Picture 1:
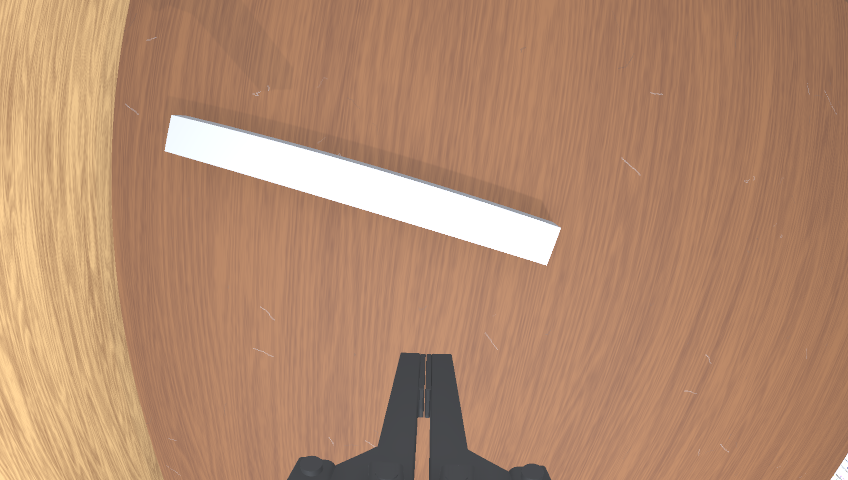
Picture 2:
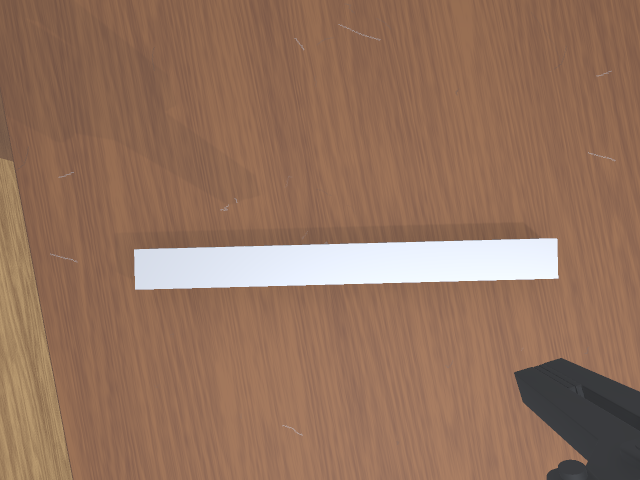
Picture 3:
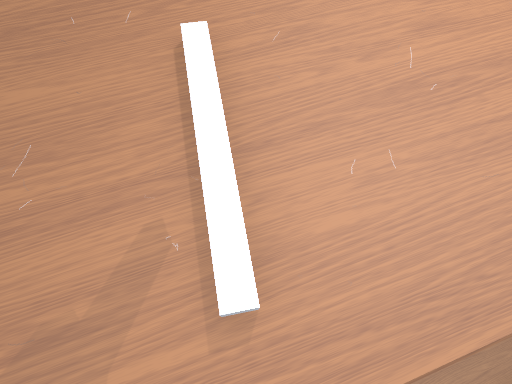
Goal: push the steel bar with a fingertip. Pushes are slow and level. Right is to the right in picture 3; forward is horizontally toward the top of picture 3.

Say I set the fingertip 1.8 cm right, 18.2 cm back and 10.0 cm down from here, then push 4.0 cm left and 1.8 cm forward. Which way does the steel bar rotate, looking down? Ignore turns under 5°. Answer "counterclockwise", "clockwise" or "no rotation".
clockwise
